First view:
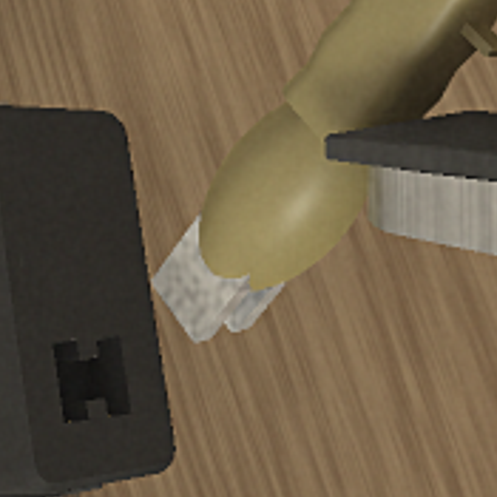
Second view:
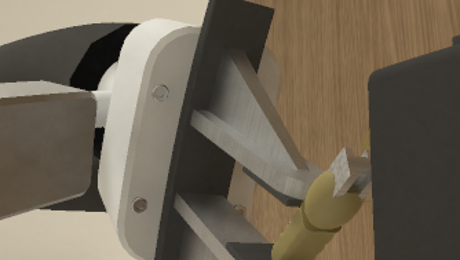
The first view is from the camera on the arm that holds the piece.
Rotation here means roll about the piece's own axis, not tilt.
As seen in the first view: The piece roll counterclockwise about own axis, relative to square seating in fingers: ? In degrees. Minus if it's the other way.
-7
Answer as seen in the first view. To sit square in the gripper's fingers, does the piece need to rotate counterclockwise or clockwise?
counterclockwise
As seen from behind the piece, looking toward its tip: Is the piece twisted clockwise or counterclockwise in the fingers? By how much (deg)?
clockwise, 7 degrees
